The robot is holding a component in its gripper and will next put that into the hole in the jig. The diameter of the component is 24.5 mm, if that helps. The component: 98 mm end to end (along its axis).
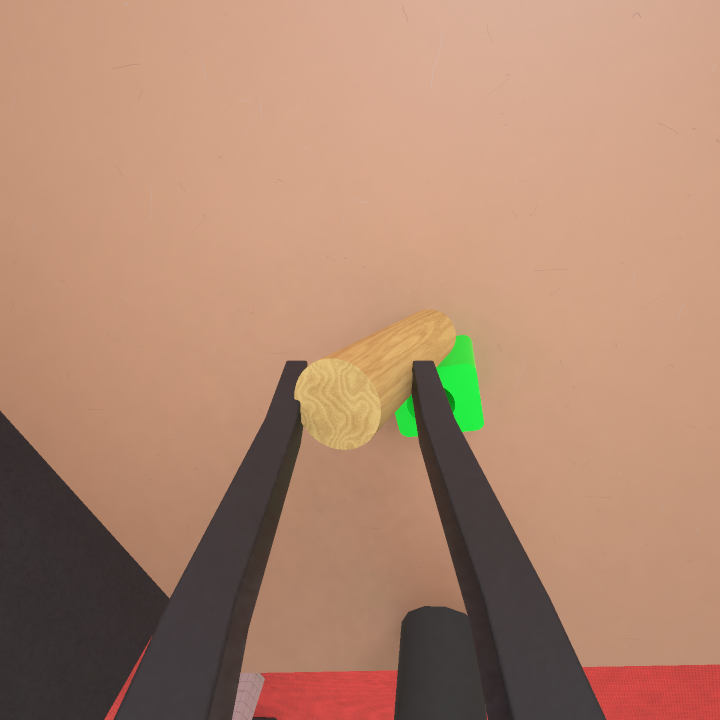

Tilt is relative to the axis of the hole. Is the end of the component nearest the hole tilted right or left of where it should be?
right
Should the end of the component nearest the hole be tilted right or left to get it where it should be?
left
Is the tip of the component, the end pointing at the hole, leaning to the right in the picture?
Yes
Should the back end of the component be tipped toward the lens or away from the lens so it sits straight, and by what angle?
Away from the lens, 14.2°
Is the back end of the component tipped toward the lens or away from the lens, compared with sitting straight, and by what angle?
Toward the lens, 14.2°
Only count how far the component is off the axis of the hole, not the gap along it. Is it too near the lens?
Yes
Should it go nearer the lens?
No
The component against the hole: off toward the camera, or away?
toward the camera
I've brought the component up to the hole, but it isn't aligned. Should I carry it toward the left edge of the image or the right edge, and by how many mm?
The right edge, 2 mm
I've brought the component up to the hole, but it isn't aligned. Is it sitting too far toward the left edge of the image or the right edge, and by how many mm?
The left edge, 2 mm
